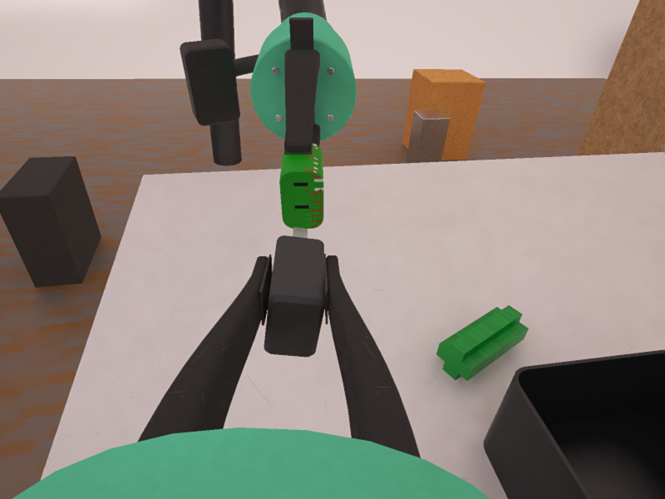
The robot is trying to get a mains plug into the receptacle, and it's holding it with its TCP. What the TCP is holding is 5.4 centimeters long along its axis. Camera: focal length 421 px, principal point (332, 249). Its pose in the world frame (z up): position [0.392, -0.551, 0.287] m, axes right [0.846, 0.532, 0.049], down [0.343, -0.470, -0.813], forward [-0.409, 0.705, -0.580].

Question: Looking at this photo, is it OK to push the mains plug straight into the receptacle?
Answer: Not yet. Swing the mains plug's tail end 4° away from the camera, pivoting on its tip. Turn it 9° counterclockwise, as seen from its tail end. Move the mains plug 9.6 mm towards the camera. Then slide it straight in.
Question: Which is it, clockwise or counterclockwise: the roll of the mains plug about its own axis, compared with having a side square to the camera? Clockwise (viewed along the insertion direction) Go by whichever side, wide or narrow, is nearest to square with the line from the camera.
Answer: clockwise
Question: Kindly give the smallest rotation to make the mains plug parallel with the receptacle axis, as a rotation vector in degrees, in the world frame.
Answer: [3, 2, 0]
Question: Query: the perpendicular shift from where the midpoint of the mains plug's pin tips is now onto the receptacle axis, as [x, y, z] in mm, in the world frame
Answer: [0.9, -0.3, 9.6]
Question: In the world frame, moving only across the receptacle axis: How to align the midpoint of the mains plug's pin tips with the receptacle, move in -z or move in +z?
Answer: +z
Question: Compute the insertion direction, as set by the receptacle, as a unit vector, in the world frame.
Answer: [-0.56, 0.82, 0.08]
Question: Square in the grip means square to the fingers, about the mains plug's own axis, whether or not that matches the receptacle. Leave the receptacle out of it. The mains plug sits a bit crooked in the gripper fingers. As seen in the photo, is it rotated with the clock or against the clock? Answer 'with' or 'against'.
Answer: with
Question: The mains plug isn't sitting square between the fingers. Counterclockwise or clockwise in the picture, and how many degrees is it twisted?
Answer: Clockwise, 9°
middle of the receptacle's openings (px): (301, 195)
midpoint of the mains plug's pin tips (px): (298, 240)
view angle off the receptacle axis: 33°
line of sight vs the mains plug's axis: 36°
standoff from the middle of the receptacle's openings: 21.7 mm
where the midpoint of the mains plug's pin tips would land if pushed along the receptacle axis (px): (299, 212)
